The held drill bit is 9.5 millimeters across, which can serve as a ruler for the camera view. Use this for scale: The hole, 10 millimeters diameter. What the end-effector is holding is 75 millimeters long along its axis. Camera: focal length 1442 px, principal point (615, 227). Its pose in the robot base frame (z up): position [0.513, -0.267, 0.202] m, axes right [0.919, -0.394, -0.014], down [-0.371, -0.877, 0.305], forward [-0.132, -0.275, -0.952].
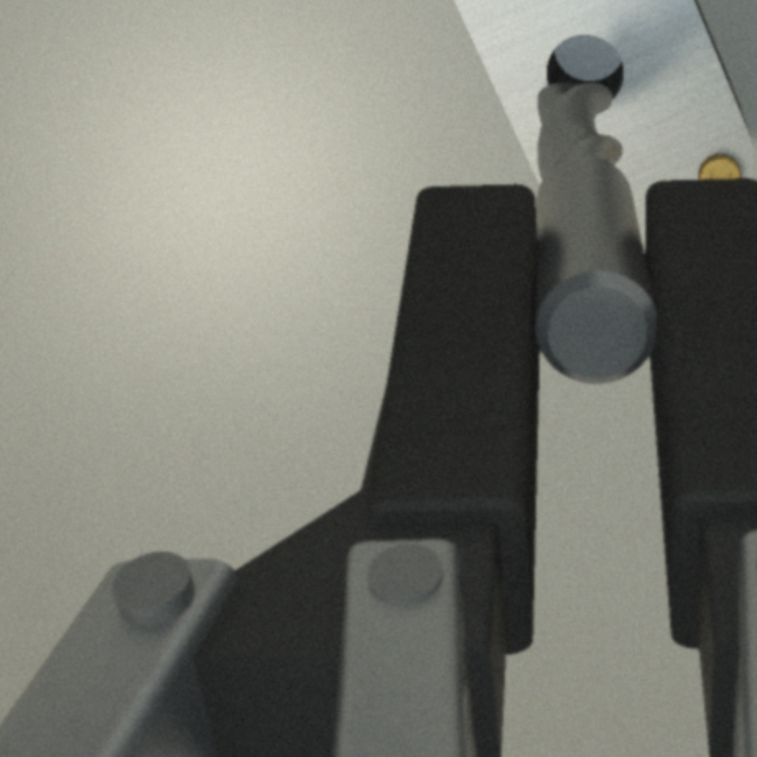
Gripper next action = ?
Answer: Swing the held drill bit's rear end 4° to the left, pivoting on its leading end. Move the held drill bit 1.2 mm to the right and 2.9 mm toward the top of the picture. Then push it straight in.
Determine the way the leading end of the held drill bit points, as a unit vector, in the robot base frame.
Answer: [-0.05, 0.04, -1.00]
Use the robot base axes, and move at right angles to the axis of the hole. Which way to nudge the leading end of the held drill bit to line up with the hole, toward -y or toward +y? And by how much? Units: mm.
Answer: 2.2 mm +y
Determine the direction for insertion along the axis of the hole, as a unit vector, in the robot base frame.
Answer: [0.00, 0.00, -1.00]
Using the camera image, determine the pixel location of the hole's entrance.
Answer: (584, 73)
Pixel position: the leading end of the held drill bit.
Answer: (574, 99)
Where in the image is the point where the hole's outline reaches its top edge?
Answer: (584, 34)
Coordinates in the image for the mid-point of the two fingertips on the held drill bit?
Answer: (591, 250)
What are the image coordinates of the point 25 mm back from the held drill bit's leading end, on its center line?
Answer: (580, 153)
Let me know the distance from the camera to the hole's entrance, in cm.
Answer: 18.4 cm
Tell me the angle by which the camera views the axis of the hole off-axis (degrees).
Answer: 12
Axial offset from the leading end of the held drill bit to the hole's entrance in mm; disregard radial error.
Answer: Hard to tell when looking along the axis: probably 0 to 6 mm. A look from the side would settle it.
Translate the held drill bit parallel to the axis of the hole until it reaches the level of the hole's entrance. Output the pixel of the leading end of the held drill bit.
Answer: (575, 95)
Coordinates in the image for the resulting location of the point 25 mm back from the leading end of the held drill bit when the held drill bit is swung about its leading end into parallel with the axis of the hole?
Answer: (565, 149)
